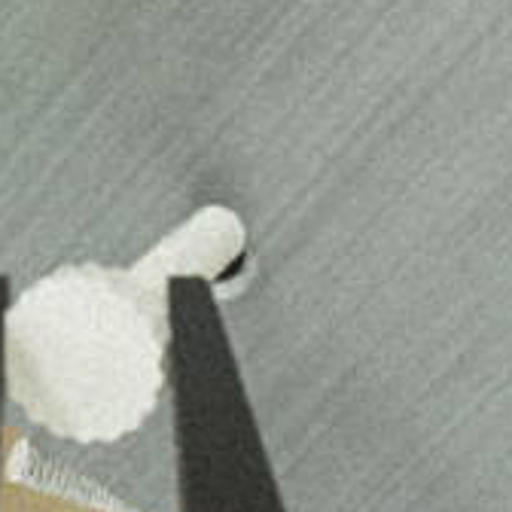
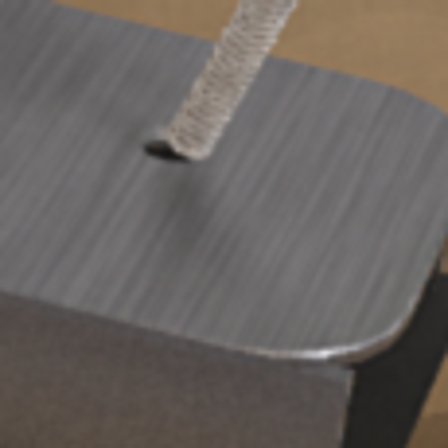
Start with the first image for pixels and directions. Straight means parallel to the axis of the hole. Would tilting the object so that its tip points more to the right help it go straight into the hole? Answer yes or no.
no
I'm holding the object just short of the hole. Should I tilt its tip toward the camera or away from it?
Toward the camera.
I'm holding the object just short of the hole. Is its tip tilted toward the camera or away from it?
Away from the camera.
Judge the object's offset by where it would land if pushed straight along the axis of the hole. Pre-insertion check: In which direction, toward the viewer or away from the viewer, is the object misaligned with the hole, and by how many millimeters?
Toward the viewer, 4.7 mm
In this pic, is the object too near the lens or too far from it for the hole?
Too near
